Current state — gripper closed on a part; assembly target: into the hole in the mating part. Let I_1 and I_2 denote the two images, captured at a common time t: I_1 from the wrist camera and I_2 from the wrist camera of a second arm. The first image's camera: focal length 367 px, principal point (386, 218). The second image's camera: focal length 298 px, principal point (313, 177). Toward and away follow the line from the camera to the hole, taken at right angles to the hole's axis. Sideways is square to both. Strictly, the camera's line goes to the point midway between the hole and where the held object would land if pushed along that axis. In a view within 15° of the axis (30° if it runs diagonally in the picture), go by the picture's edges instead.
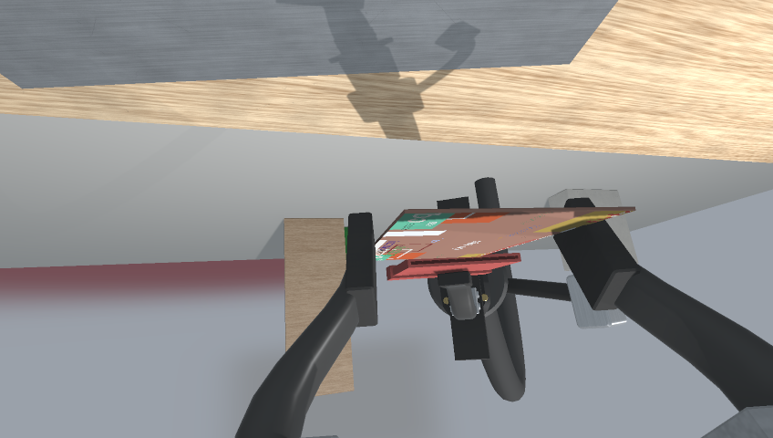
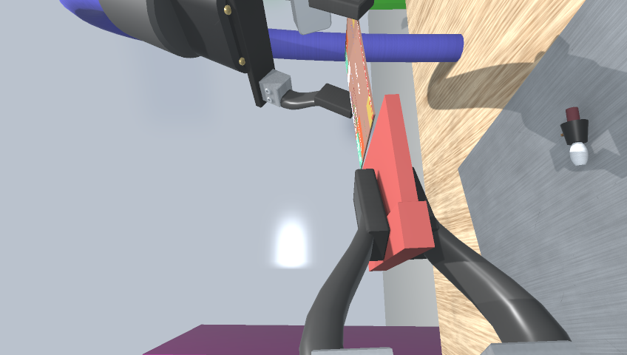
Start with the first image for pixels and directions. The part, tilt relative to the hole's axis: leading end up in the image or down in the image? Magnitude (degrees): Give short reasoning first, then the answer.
Leading end at (421, 257)
50 mm back along its center line: (464, 238)
If it were straight, that would be at (464, 233)
The difference has a component of 4.1 px down in the image
At about 3.27 px/mm, that's 4.1 / 3.27 = 1.3 mm
Its back end leans asin(1.3 / 50) = 1° that way, so its leading end points up in the image
Answer: up, 1°
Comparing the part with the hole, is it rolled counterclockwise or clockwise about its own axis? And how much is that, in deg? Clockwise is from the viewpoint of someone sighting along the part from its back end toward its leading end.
clockwise, 1°
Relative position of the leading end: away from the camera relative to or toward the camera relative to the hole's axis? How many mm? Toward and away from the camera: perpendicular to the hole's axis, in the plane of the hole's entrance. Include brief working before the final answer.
The first image: leading end at (421, 257), hole at (466, 260)
The second image: leading end at (366, 146), hole at (376, 140)
Let g be the gap along the axis, d the offset away from the first image's camera, and s the offset downward in the first image
s ≈ -9.1 mm
In the first image it looks -17.7 mm out along the axis: 0.41 g + 0.91 d + 0.06 s = -17.7
In the second image it looks -2.3 mm out along the axis: 0.88 g + 0.4 d + 0.26 s = -2.3
Solving: g = 10.9 mm, d = -23.7 mm
Answer: toward, 23.7 mm
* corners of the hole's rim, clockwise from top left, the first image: (412, 261), (516, 255), (517, 258), (412, 264)
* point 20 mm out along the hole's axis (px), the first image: (484, 253)
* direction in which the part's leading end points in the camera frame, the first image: [-0.17, 0.22, 0.96]
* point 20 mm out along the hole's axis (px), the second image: (370, 99)
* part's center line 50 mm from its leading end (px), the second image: (354, 68)
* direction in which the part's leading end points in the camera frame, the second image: [0.07, 0.92, -0.39]
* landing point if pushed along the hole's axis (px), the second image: (369, 166)
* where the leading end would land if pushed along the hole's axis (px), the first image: (414, 261)
